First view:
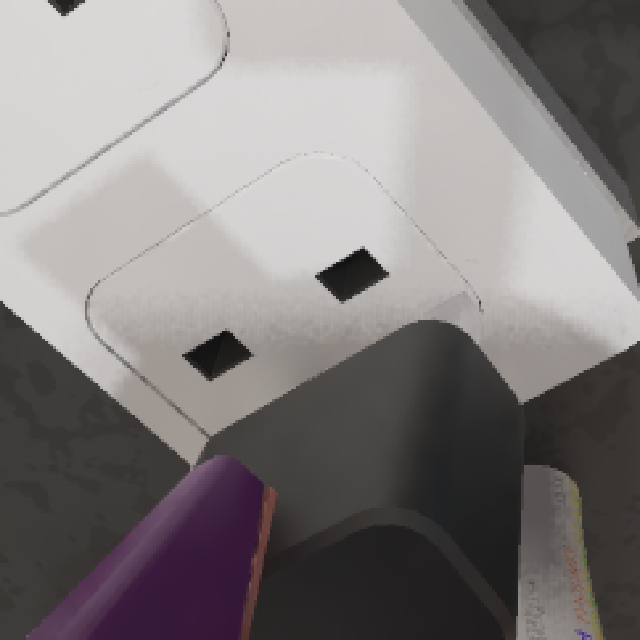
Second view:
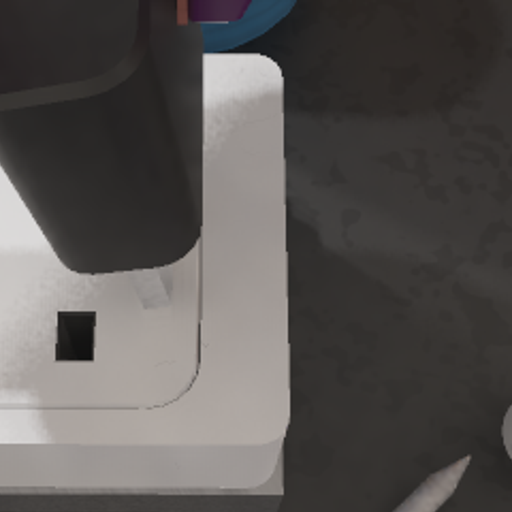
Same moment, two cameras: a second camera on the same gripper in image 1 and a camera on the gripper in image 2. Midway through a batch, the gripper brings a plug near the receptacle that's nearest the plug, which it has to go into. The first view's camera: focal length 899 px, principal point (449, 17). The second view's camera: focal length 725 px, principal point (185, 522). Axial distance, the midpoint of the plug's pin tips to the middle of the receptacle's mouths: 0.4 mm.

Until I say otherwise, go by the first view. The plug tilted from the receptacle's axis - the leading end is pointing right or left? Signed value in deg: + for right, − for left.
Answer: 7

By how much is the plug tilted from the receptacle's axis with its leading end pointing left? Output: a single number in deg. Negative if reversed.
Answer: -7

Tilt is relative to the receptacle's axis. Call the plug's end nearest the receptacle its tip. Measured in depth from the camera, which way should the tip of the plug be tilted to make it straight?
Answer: Toward the camera

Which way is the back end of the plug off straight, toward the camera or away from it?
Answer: Toward the camera, by 7°.

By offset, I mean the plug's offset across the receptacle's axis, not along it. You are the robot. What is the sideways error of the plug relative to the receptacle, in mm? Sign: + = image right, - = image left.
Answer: +13.3 mm

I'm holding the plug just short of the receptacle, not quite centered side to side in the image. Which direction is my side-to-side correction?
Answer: Leftward.

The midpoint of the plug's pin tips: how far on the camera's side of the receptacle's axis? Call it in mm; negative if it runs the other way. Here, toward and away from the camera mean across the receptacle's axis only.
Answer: -3.0

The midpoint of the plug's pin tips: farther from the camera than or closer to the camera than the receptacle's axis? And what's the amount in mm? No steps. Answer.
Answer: farther, 3.0 mm

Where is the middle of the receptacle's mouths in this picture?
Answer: (283, 316)

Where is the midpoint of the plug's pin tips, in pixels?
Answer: (383, 351)

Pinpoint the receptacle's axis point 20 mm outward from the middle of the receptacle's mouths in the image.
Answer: (251, 449)

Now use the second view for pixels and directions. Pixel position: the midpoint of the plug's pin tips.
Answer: (160, 222)

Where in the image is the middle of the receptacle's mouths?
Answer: (79, 266)

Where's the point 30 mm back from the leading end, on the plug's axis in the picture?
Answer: (95, 44)

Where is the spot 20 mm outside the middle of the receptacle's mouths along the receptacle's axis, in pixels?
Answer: (51, 167)

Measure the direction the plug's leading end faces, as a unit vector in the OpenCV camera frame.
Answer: [0.20, 0.24, 0.95]

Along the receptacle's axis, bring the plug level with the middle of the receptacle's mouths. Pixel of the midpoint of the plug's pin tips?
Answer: (161, 224)

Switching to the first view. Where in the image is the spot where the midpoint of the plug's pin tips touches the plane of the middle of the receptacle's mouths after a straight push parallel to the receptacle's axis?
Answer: (384, 348)

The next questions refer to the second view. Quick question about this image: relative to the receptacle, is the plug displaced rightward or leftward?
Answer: It's displaced rightward.

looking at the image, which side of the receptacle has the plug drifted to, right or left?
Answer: right
